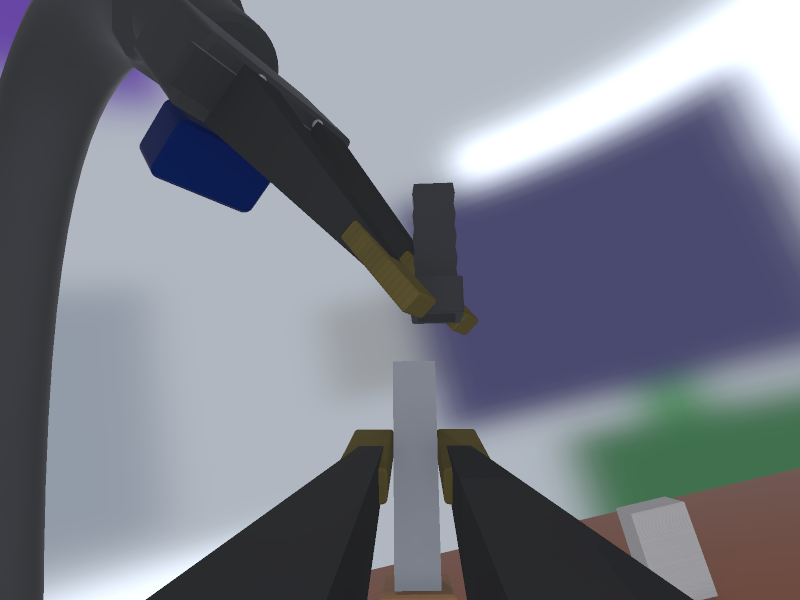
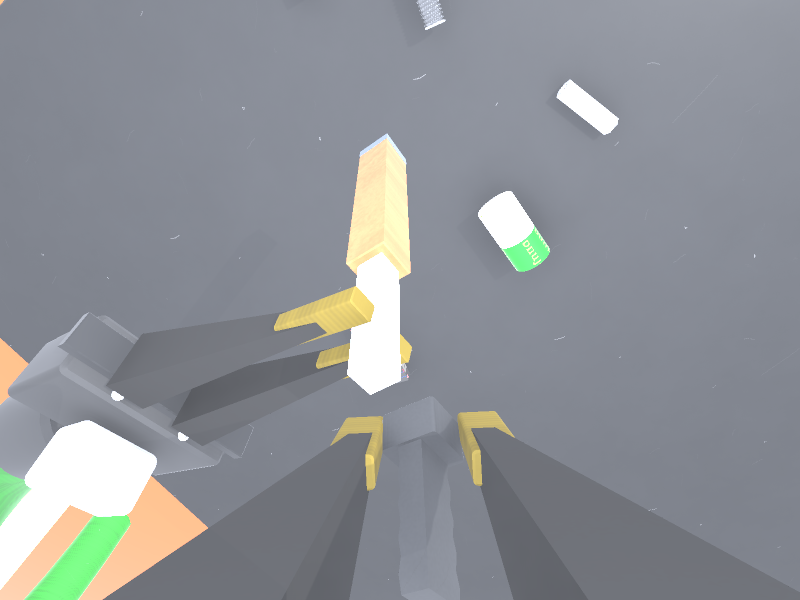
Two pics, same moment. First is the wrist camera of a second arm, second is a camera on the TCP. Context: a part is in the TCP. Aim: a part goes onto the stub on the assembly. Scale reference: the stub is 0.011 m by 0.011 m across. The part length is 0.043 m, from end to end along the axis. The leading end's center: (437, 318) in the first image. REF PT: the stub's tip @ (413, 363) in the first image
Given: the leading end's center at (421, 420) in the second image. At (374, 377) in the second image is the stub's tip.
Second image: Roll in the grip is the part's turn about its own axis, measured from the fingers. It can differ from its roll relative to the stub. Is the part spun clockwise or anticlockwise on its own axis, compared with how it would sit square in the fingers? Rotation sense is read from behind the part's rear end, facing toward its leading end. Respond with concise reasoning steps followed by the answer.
Across its leading end, its midline runs from (396, 430) to (447, 410)
Square in the fingers, that would run from (392, 421) to (450, 419)
So it's rolled about 29° anticlockwise
Final answer: Anticlockwise

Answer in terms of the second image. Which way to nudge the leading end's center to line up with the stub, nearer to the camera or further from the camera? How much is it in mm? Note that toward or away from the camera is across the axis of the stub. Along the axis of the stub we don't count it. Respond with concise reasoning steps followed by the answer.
The second image: leading end at (421, 420), stub at (374, 377)
The first image: leading end at (437, 318), stub at (413, 363)
Let g be the gap along the axis, d the offset away from the second image's camera, and s the offset to the right in the second image
s ≈ 13.0 mm
In the second image it looks 10.8 mm out along the axis: 0.75 g + 0.66 d - 0.04 s = 10.8
In the first image it looks 7.3 mm across the axis (right is positive): 0.83 d + 0.55 s = 7.3
Solving: g = 14.9 mm, d = 0.2 mm
Final answer: 0.2 mm nearer
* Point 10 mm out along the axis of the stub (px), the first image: (412, 327)
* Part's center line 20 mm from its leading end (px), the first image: (435, 255)
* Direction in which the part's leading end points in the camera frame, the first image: [0.01, 0.97, -0.26]
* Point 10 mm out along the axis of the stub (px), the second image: (372, 405)
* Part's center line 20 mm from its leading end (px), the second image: (425, 491)
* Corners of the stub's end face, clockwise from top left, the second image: (347, 374), (378, 359), (400, 380), (370, 394)
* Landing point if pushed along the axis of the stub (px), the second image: (419, 377)
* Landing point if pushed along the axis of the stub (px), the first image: (438, 368)

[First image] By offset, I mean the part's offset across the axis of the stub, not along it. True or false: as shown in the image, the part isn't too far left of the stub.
True

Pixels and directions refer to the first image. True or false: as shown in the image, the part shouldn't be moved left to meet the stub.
False

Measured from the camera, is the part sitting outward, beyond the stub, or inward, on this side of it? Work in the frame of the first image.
Outward

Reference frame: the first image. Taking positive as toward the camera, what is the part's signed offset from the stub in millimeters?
-11.0 mm
